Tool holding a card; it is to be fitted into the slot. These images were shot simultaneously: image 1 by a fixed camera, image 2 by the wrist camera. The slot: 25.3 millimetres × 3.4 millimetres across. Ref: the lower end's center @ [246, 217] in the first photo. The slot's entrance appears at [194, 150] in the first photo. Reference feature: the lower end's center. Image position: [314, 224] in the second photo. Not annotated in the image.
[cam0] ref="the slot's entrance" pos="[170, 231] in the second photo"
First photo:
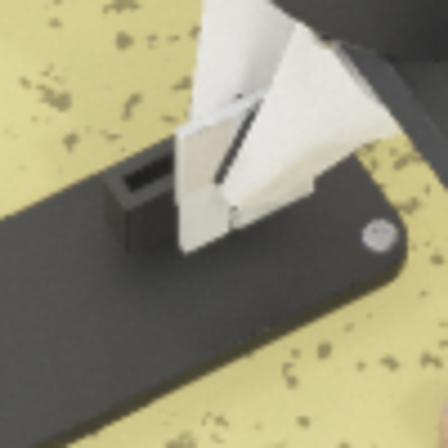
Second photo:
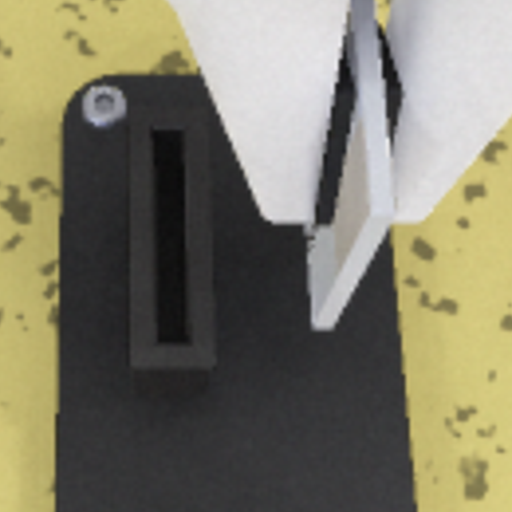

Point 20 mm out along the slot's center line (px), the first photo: [191, 80]
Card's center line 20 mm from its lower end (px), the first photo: [246, 146]
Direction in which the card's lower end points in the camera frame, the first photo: [0.03, 0.56, 0.83]
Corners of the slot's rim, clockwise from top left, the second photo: [154, 128], [183, 128], [188, 342], [156, 342]
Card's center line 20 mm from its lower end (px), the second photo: [346, 144]
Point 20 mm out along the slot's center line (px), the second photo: [180, 155]
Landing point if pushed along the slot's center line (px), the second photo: [314, 225]
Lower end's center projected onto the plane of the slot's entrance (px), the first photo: [246, 219]

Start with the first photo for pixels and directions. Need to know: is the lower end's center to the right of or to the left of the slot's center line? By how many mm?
8.3 mm right

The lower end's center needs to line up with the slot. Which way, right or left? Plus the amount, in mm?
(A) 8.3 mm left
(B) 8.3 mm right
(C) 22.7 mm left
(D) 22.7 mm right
A

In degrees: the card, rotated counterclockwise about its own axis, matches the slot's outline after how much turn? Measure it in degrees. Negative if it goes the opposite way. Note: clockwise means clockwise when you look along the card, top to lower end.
0

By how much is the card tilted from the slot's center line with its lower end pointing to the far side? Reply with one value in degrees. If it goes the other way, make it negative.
-1

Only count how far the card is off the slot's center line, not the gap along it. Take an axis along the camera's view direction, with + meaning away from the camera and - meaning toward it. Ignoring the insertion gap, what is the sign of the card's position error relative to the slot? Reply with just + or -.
-

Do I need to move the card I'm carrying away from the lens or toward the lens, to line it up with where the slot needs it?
I need to move it away from the lens.
